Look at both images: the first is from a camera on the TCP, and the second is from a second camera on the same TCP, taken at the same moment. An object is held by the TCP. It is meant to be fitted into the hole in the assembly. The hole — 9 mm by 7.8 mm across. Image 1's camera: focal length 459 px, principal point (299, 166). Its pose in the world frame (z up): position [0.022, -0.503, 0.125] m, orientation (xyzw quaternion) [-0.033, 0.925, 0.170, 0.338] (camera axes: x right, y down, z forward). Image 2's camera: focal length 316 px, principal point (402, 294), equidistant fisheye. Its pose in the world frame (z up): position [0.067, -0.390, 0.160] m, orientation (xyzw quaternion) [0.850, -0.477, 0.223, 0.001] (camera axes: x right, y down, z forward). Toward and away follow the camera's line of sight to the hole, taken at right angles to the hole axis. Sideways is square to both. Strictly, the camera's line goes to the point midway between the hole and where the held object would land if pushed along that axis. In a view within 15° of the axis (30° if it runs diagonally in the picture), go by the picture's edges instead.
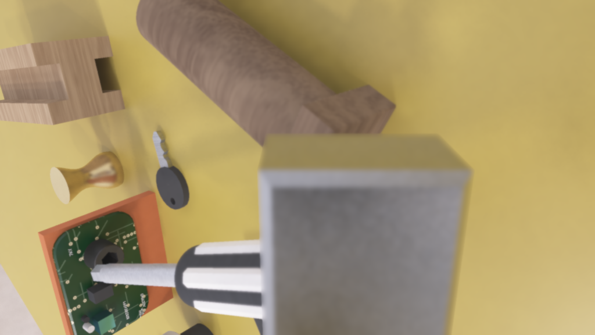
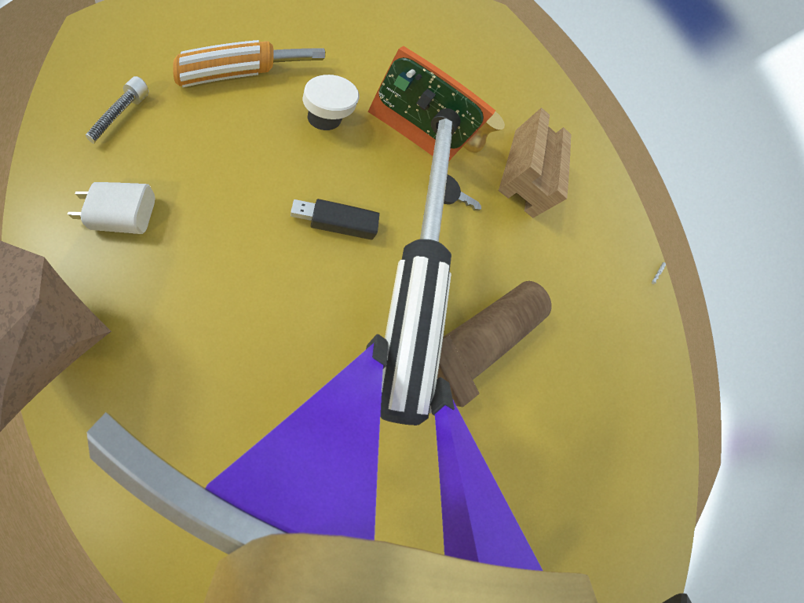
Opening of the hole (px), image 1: (110, 260)
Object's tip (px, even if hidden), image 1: (99, 273)
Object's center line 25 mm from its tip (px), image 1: (124, 273)
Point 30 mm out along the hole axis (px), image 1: (144, 280)
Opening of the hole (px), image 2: (442, 127)
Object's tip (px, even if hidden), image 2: (445, 123)
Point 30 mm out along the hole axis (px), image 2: (421, 154)
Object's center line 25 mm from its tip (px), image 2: (441, 154)
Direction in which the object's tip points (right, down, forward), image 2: [0.16, -0.95, 0.28]
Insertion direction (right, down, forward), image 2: [0.45, -0.81, 0.38]
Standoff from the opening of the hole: 7 mm
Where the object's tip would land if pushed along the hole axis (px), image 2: (449, 117)
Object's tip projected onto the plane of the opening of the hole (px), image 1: (92, 268)
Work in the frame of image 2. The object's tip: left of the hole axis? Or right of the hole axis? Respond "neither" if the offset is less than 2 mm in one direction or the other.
neither
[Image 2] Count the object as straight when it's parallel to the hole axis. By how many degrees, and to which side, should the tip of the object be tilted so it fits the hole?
19° to the right
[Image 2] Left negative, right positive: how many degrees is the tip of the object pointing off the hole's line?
-19°
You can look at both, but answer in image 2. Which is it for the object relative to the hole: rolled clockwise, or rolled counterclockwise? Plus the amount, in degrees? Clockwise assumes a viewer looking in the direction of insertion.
2° clockwise
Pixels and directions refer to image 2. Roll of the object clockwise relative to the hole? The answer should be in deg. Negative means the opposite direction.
2
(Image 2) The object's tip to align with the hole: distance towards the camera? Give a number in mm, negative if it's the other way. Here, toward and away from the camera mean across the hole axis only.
-9
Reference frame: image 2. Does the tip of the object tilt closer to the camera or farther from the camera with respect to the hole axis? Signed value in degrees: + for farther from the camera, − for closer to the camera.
-1
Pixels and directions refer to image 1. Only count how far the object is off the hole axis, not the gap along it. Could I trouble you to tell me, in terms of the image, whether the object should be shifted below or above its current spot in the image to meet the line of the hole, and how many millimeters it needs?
Above, 7 mm
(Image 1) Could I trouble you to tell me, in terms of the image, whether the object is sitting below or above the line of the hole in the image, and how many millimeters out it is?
Below, 7 mm
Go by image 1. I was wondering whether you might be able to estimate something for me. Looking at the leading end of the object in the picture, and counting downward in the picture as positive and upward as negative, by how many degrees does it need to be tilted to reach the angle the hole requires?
-12°
